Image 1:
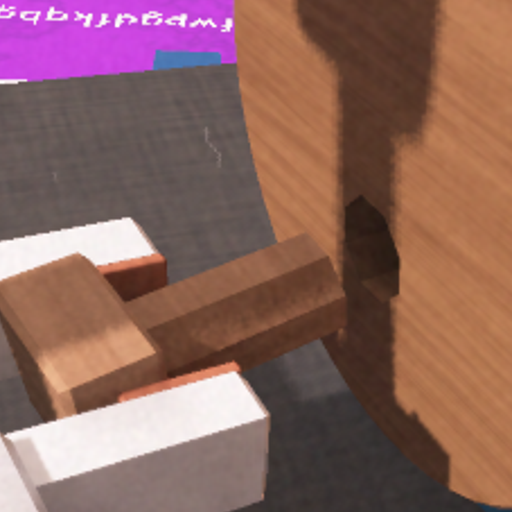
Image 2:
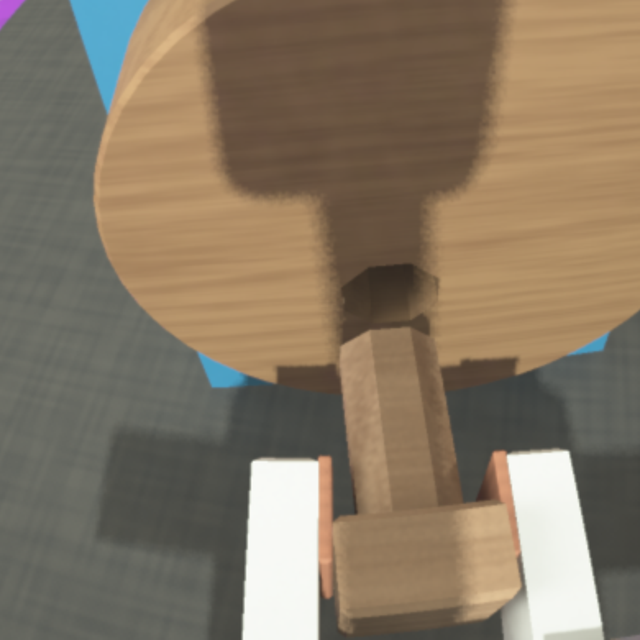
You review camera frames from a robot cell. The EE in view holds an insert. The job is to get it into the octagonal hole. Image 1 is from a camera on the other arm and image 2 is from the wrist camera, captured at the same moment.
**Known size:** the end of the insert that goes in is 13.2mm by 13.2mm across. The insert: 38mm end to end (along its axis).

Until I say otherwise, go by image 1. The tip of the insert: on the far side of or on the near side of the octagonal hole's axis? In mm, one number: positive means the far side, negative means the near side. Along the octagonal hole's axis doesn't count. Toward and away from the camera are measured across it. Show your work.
Image 1: tip at (319, 282), octagonal hole at (371, 250)
Image 2: tip at (386, 352), octagonal hole at (390, 294)
Let g be the gap along the axis, d the offset away from image 1's camera, and s the offset downward in image 1
s ≈ 1.9 mm
In image 1 it looks 8.1 mm out along the axis: 0.9 g + 0.44 d = 8.1
In image 2 it looks -1.5 mm across the axis (right is positive): -0.81 d + 0.59 s = -1.5
Solving: g = 7.4 mm, d = 3.2 mm
Answer: 3.2
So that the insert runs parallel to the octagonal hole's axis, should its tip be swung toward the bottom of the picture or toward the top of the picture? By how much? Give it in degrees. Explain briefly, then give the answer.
Tip at (319, 282)
30 mm back along its center line: (108, 370)
If it were straight, that would be at (101, 352)
The difference has a component of 19.1 px toward the bottom of the picture
At about 8.47 px/mm, that's 19.1 / 8.47 = 2.3 mm
Its back end leans asin(2.3 / 30) = 4° that way, so its tip points toward the top of the picture
Answer: 4° down
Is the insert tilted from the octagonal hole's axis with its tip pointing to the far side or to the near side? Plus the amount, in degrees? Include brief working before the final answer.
Tip at (319, 282)
30 mm back along its center line: (108, 370)
If it were straight, that would be at (101, 352)
The difference has a component of 0.9 px to the far side
At about 1.75 px/mm, that's 0.9 / 1.75 = 0.5 mm
Its back end leans asin(0.5 / 30) = 1° that way, so its tip points to the near side
Answer: 1° to the near side
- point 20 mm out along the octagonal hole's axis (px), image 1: (235, 293)
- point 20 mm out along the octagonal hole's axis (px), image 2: (404, 418)
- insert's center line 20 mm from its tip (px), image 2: (404, 485)
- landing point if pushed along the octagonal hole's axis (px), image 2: (382, 309)
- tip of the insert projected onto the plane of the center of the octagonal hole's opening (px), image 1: (366, 267)
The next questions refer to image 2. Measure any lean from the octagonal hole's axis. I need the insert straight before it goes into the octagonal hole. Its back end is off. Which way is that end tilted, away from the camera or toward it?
Away from the camera.
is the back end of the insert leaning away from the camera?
yes
